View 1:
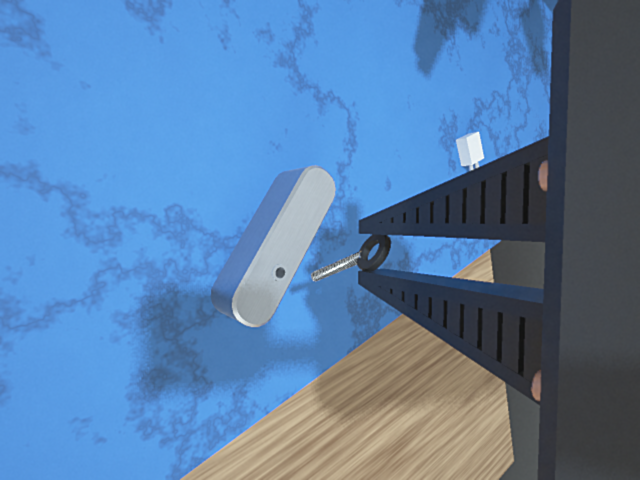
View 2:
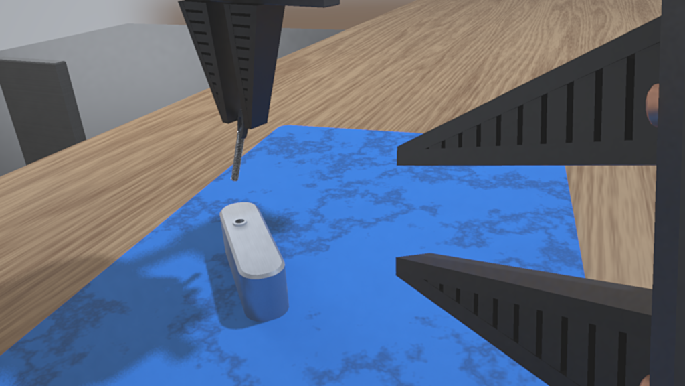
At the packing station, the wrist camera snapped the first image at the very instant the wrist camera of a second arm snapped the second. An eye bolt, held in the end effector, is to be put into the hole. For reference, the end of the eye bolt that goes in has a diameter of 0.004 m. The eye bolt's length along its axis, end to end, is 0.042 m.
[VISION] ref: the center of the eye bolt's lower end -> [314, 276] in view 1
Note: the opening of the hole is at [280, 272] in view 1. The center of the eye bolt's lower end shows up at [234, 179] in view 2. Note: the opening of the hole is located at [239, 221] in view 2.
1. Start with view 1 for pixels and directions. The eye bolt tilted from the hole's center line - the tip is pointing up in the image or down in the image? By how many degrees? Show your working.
Tip at [314, 276]
30 mm back along its center line: [364, 255]
If it were straight, that would be at [367, 287]
The difference has a component of 30.4 px up in the image
At about 3.01 px/mm, that's 30.4 / 3.01 = 10.1 mm
Its rear end leans asin(10.1 / 30) = 20° that way, so its tip points down in the image
=> Down, 20°
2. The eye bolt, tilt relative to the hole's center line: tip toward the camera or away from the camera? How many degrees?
Away, 5°
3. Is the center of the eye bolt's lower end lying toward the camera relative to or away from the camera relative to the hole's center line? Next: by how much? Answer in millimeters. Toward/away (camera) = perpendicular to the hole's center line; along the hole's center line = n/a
Away, 0.1 mm
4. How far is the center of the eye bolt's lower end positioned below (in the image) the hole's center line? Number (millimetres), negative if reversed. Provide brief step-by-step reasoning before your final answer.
Tip at [314, 276], hole at [280, 272]
Gap along the axis ≈ 25.9 mm
Pushed straight in, it lands at [281, 269]
Its miss has a component of 3.1 px up in the image
Scale that way ≈ 2.24 px/mm
Offset = 3.1 / 2.24 = 1.4 mm
=> -1.4
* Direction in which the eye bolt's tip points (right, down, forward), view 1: [-0.56, 0.31, 0.77]
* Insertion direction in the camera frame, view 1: [-0.59, -0.04, 0.81]
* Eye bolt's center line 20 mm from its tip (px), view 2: [239, 148]
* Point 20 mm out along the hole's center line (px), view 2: [235, 188]
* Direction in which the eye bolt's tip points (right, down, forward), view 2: [-0.24, 0.76, 0.61]
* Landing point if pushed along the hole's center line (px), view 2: [240, 222]
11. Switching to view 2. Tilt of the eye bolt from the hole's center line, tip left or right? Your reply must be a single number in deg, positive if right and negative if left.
-12
